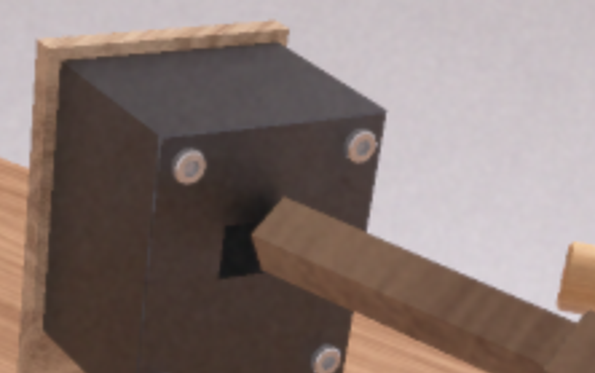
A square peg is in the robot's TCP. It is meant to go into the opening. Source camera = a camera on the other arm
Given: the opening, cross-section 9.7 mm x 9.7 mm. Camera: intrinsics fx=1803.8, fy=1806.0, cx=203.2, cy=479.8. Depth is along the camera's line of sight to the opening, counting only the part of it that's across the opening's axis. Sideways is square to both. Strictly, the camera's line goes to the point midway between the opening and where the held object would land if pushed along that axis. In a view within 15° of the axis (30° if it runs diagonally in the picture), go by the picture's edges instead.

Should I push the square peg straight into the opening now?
No. Tilt the square peg's back end 12° toward the bottom of the picture and 17° to the near side, pivoting on its tip. Twist it 30° clockwise, as seen from its back end. Shift the square peg 4.9 mm toward the bottom of the picture. Then guide it straight in.

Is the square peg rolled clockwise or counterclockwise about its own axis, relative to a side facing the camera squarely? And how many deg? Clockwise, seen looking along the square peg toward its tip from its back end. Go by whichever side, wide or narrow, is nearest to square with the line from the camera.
31° clockwise

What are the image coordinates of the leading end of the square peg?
[273, 233]

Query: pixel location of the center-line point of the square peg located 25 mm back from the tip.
[392, 286]

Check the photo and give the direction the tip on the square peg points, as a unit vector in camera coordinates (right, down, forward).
[-0.77, -0.42, 0.48]

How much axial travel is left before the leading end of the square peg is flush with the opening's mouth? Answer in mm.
2.4 mm

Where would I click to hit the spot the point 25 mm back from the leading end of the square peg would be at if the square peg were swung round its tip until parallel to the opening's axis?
[354, 296]

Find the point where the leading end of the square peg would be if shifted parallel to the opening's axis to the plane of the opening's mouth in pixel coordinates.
[265, 227]

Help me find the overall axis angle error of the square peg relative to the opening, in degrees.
21
